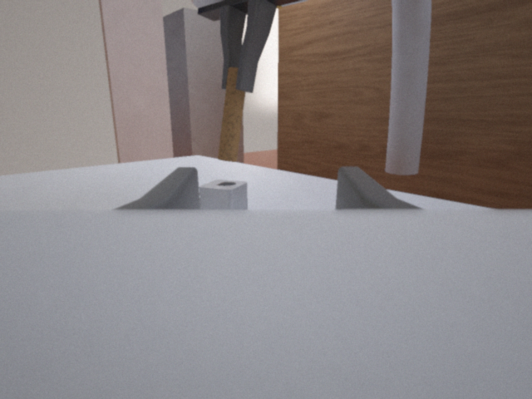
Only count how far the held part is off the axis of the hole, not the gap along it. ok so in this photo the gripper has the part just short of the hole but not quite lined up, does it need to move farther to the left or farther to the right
farther to the left

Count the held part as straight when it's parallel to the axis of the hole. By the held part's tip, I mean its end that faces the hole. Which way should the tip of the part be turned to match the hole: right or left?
Right
